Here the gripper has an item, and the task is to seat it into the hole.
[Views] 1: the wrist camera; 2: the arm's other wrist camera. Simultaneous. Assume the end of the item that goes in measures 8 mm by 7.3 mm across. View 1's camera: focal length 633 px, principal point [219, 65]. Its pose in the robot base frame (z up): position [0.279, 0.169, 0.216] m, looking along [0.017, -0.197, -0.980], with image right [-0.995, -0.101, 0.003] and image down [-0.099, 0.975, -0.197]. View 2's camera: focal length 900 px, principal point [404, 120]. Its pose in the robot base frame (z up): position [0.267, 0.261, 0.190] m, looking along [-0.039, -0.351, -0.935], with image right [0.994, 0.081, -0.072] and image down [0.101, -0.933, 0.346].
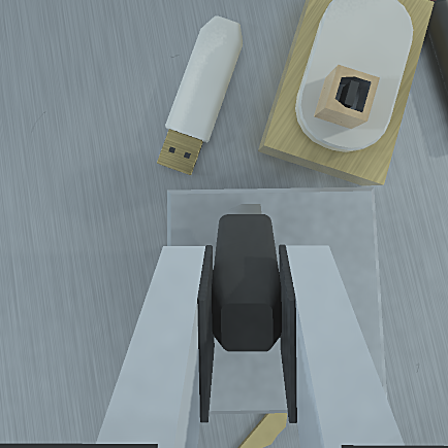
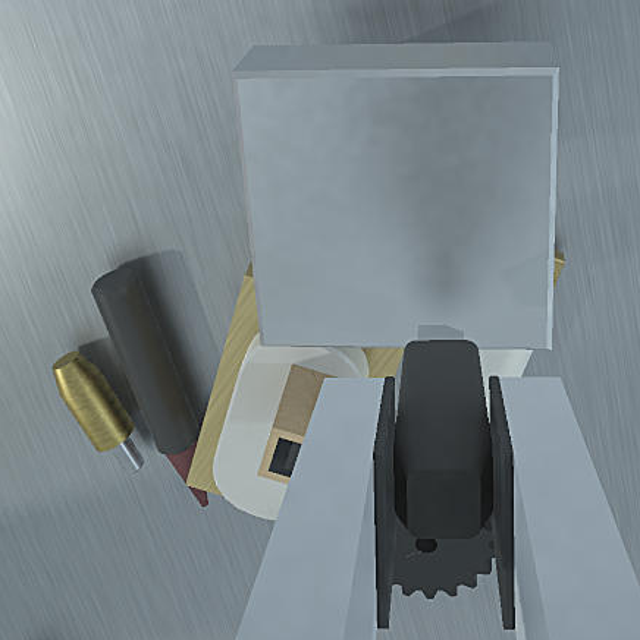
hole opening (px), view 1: [352, 92]
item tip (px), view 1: [245, 220]
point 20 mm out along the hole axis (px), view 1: [371, 78]
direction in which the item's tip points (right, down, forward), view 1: [0.04, -0.08, 1.00]
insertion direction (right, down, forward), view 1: [0.00, 0.20, 0.98]
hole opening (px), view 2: [293, 460]
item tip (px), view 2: [441, 348]
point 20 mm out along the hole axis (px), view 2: [270, 544]
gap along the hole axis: 8.8 mm
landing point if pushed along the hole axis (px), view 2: [442, 318]
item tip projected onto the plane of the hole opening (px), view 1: [243, 218]
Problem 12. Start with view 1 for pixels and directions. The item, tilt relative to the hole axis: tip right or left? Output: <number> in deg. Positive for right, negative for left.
+2.2
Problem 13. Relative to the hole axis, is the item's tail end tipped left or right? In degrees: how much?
left, 2.2°
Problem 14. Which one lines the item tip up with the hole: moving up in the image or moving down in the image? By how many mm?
up, 31.5 mm
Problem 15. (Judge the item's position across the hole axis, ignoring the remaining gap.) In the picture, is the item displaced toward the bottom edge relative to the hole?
Yes
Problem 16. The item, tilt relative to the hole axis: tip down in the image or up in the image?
up
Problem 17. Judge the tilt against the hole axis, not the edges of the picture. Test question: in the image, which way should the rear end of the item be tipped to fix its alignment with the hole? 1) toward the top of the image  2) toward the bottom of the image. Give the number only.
1
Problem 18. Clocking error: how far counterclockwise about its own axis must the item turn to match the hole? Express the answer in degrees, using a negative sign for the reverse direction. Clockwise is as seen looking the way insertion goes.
-19.1
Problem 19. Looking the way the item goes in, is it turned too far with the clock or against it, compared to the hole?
Against it
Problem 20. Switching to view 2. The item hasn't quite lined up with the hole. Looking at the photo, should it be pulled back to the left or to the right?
It should be pulled back to the left.
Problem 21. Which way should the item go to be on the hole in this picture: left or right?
left
